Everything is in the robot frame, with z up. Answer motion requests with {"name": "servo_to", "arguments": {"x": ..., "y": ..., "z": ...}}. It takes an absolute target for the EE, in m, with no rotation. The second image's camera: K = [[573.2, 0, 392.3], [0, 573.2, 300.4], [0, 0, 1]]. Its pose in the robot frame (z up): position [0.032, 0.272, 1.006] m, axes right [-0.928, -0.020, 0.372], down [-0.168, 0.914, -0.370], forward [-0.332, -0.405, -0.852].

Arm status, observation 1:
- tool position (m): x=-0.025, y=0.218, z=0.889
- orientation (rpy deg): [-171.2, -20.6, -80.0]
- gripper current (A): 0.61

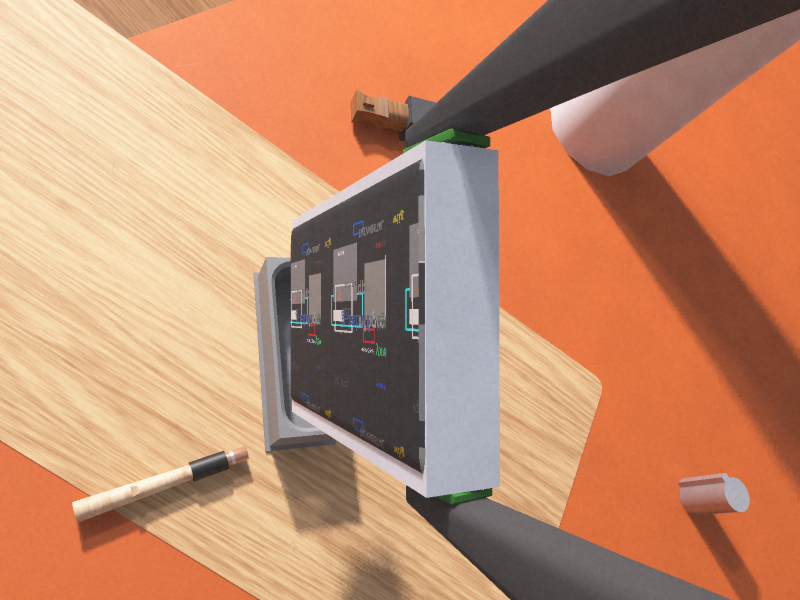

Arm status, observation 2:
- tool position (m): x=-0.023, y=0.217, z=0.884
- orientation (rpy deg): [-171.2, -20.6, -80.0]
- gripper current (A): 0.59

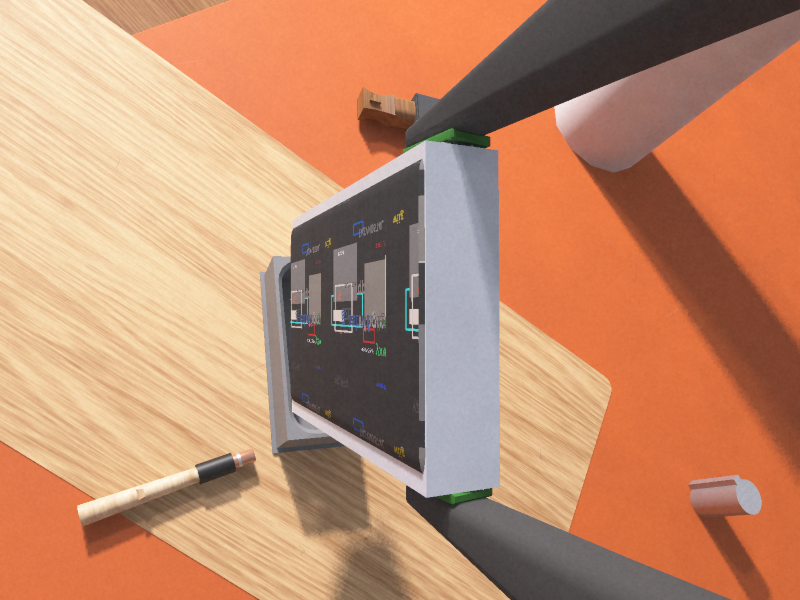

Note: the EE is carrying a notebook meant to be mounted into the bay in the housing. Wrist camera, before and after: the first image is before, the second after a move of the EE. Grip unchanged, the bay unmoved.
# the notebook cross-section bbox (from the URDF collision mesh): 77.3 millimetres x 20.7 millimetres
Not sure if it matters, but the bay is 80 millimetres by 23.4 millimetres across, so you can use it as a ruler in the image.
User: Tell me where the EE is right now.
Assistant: x=-0.023, y=0.217, z=0.884
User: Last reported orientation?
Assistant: [-171.2, -20.6, -80.0]
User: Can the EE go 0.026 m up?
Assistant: {"name": "servo_to", "arguments": {"x": -0.023, "y": 0.217, "z": 0.910}}
